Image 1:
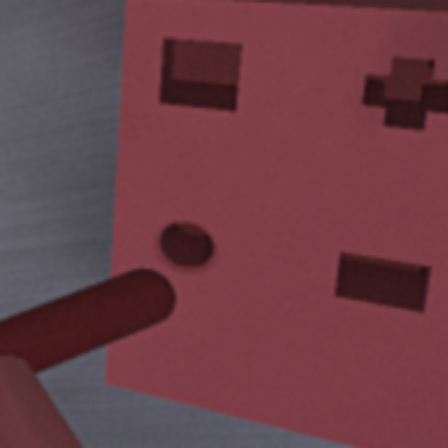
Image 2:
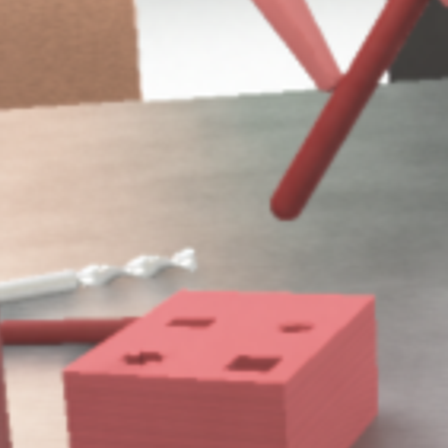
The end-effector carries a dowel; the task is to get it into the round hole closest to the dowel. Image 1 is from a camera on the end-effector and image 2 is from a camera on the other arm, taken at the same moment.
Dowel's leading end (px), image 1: (165, 288)
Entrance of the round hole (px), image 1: (185, 247)
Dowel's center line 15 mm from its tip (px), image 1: (73, 324)
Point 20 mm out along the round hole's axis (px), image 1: (164, 311)
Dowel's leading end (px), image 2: (278, 218)
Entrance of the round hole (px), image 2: (295, 326)
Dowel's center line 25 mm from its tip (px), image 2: (340, 114)
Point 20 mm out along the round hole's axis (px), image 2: (290, 234)
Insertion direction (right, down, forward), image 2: [0.07, 0.95, 0.30]
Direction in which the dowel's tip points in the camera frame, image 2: [-0.46, 0.77, 0.43]
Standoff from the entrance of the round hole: 24.7 mm
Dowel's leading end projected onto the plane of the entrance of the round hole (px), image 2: (284, 334)
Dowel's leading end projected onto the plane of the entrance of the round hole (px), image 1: (192, 211)
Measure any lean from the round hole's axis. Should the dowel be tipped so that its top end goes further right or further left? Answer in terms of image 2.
left
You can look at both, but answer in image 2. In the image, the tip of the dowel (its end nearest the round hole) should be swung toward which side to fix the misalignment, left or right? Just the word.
right
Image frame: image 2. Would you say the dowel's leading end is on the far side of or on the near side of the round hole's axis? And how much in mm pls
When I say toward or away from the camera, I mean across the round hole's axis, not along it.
5.4 mm to the near side
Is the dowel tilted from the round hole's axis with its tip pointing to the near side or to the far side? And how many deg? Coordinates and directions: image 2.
10° to the far side
